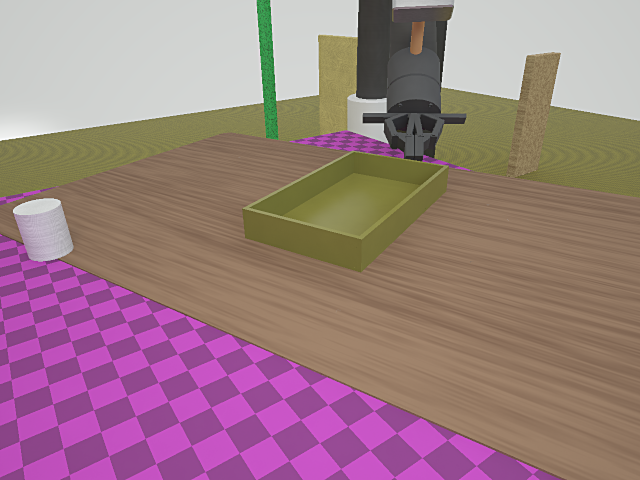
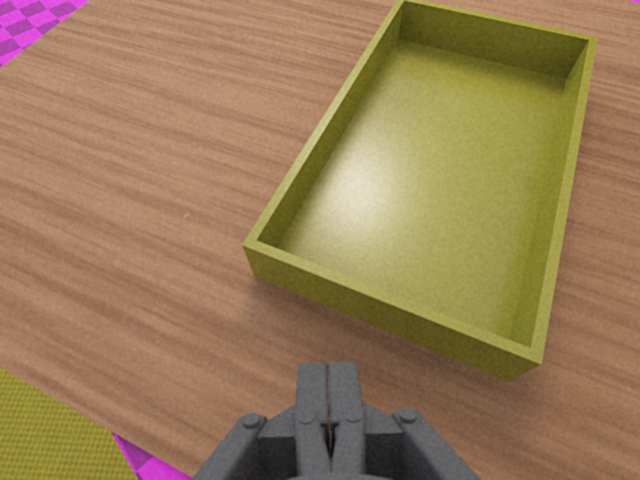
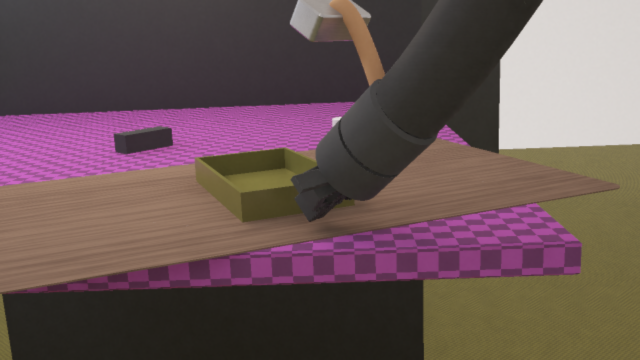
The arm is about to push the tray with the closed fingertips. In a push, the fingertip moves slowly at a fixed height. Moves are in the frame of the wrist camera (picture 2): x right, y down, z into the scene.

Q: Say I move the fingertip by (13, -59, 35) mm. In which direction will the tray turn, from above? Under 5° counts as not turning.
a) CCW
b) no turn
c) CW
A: c

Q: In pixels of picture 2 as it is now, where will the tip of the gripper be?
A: (357, 226)

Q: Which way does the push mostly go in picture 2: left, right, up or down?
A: up

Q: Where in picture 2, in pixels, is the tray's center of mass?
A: (439, 153)

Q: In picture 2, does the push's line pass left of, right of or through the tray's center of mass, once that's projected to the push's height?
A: Left of it
